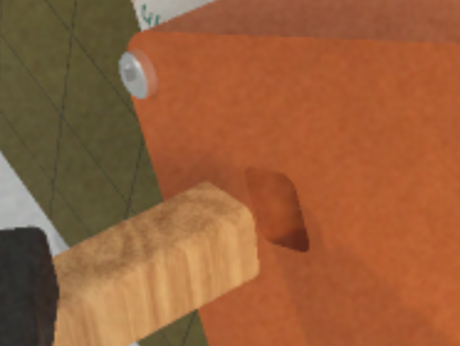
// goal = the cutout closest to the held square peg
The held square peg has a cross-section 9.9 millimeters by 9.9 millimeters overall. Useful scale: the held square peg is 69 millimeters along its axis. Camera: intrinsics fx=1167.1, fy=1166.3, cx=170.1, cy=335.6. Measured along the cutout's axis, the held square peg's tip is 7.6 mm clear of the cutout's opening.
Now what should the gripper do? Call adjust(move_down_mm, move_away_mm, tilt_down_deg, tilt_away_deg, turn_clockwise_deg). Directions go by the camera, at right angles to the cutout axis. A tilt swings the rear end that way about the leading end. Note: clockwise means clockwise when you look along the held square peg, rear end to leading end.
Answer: adjust(0.5, 1.6, 0, 0, -17)
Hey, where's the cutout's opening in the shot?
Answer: x=276, y=209
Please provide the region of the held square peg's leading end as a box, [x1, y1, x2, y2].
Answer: [200, 176, 259, 282]
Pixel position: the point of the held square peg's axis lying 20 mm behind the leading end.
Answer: x=83, y=305
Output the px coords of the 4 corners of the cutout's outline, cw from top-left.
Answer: x=241, y=164, x=292, y=174, x=312, y=255, x=262, y=240
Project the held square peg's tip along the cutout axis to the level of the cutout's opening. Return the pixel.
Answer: x=280, y=202
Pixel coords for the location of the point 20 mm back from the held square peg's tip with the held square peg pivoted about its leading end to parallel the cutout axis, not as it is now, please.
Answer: x=83, y=305
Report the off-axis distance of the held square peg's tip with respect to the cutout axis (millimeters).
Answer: 1.7 mm
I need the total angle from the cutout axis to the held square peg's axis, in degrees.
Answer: 0°
